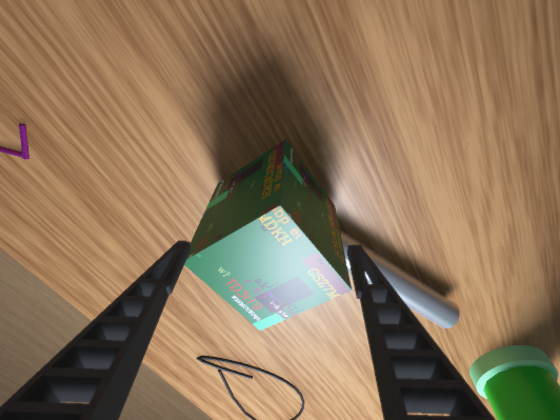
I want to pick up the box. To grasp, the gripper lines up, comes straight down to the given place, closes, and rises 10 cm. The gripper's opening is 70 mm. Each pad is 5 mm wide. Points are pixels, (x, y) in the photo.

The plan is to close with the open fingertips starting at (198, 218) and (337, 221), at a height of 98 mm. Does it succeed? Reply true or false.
false
